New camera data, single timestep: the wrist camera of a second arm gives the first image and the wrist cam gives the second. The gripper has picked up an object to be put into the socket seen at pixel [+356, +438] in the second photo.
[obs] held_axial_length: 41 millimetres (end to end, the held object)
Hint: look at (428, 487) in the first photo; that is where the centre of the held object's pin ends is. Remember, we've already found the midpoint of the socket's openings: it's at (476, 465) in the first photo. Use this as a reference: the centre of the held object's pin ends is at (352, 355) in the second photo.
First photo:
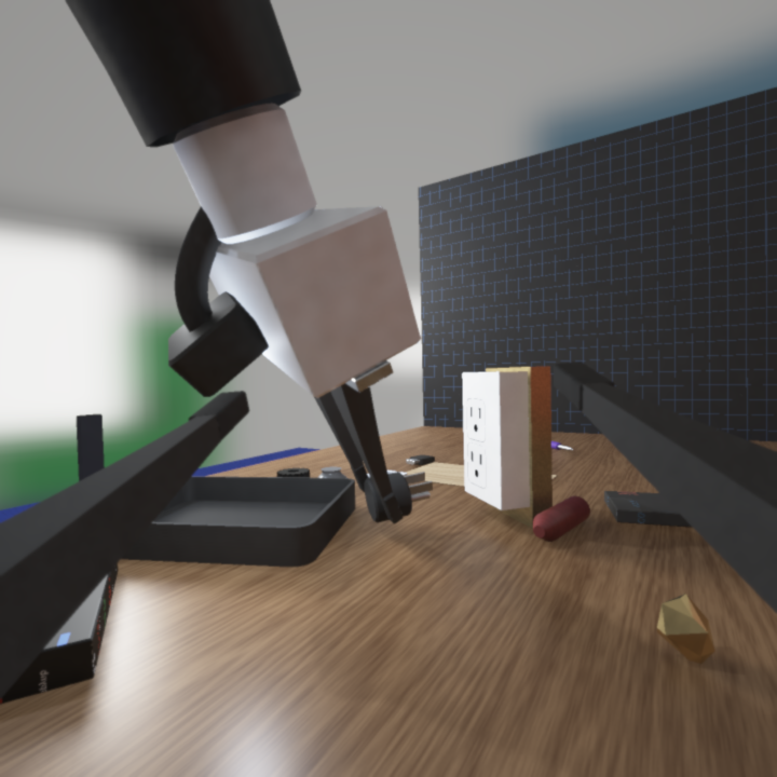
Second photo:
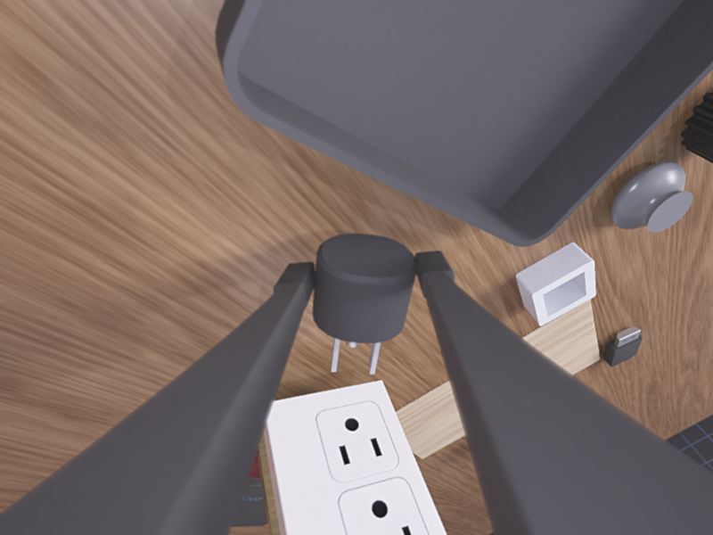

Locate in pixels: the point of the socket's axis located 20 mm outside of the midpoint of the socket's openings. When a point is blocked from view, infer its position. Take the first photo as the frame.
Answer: (450, 467)

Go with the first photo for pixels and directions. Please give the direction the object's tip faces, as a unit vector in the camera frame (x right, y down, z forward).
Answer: [0.95, -0.15, 0.27]

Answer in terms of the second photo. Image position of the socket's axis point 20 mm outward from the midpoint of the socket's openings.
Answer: (364, 409)

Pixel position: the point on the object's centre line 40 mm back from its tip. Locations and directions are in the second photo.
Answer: (367, 257)

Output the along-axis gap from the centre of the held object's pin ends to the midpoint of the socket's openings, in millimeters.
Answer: 37.7 mm

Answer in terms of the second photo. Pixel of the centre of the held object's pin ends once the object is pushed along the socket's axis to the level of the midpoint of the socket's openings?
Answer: (339, 414)

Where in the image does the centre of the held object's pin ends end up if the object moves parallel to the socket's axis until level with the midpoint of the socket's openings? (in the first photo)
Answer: (479, 482)

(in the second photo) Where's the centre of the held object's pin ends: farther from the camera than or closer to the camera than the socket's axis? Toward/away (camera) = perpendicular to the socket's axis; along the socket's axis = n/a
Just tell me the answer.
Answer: farther

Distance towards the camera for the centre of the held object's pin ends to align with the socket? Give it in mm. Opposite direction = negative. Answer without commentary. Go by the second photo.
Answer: +7.9

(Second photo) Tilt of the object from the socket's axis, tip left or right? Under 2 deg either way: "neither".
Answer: right

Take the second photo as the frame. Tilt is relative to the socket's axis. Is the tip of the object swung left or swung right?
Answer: It's swung right.

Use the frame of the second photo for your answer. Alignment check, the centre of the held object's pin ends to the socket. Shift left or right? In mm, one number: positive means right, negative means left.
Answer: +8.7

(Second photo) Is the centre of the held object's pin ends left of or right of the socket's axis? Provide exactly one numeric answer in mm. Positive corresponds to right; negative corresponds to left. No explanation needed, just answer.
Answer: -8.7

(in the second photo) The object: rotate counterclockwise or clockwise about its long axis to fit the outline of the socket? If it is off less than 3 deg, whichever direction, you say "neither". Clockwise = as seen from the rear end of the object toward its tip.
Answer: counterclockwise

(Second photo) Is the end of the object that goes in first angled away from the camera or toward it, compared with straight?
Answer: toward

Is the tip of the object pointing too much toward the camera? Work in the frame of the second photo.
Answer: Yes
